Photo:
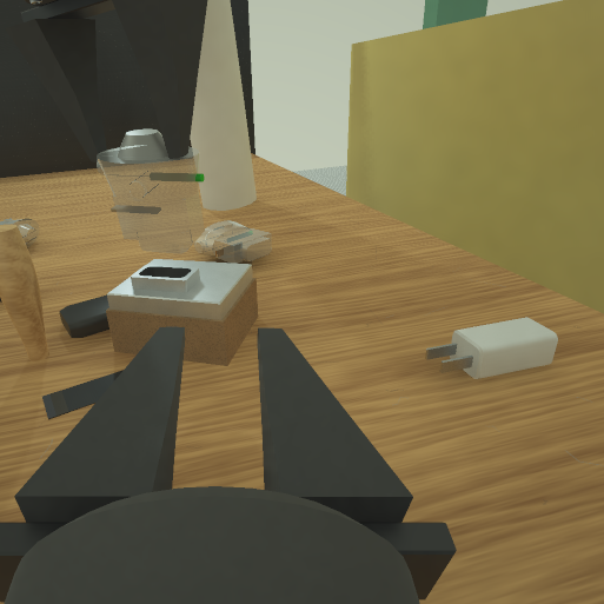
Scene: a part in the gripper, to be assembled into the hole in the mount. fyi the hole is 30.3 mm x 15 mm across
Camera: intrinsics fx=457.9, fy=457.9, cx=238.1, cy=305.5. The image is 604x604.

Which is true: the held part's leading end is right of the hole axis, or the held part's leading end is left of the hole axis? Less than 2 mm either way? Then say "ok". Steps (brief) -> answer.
Lower end at (166, 246), hole at (164, 272)
Gap along the axis ≈ 14.8 mm
Pushed straight in, it lands at (170, 270)
Its miss has a component of 5.3 px right
Scale that way ≈ 1.71 px/mm
Offset = 5.3 / 1.71 = 3.1 mm
Answer: right

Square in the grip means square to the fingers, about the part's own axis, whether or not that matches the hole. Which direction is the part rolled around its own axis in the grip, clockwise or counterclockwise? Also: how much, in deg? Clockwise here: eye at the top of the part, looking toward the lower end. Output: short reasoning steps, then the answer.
Across its lower end, its midline runs from (145, 244) to (188, 248)
Square in the fingers, that would run from (147, 242) to (186, 250)
So it's rolled about 11° counterclockwise
Answer: counterclockwise, 11 degrees

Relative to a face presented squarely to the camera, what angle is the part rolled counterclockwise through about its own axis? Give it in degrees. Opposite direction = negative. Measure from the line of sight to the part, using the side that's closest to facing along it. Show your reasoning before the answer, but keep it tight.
Across its lower end, its midline runs from (145, 244) to (188, 248)
Square to the camera, that would run from (142, 251) to (190, 241)
So it's rolled about 33° clockwise
Answer: -33

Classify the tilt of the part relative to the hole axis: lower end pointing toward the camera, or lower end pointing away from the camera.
away

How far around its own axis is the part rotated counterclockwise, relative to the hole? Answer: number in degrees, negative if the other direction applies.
-2

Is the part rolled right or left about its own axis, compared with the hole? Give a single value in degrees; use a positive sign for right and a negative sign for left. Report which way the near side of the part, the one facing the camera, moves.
-2
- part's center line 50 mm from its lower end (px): (148, 160)
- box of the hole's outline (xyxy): [136, 266, 193, 278]
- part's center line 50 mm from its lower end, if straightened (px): (154, 156)
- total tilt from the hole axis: 10 degrees
